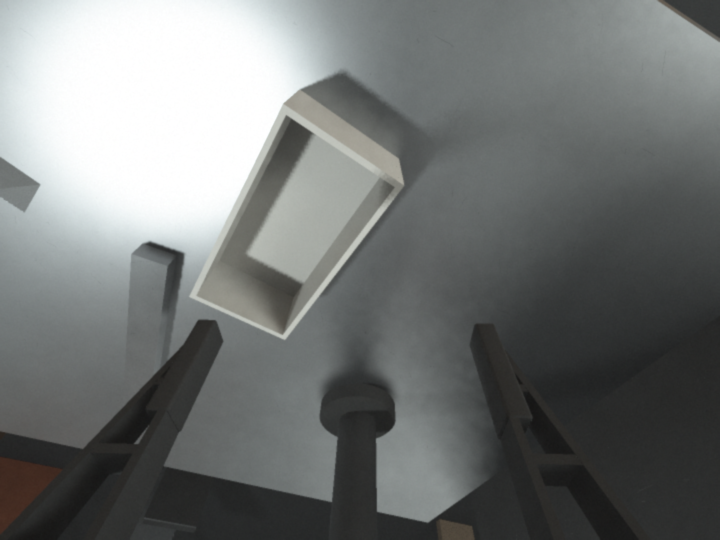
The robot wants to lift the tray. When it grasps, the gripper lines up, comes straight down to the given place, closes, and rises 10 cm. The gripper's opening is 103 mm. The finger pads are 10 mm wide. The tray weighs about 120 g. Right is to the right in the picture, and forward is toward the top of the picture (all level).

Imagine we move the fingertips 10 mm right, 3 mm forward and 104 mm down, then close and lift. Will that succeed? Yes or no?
Yes

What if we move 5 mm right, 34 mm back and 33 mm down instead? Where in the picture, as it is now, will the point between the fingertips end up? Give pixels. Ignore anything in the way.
[359, 333]

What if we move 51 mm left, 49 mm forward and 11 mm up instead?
[171, 240]

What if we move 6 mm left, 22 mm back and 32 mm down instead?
[338, 318]

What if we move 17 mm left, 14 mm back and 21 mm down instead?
[312, 321]

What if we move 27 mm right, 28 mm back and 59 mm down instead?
[397, 294]

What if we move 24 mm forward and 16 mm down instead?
[345, 261]

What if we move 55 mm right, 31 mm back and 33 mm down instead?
[453, 331]

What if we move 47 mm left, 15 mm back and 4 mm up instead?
[235, 361]
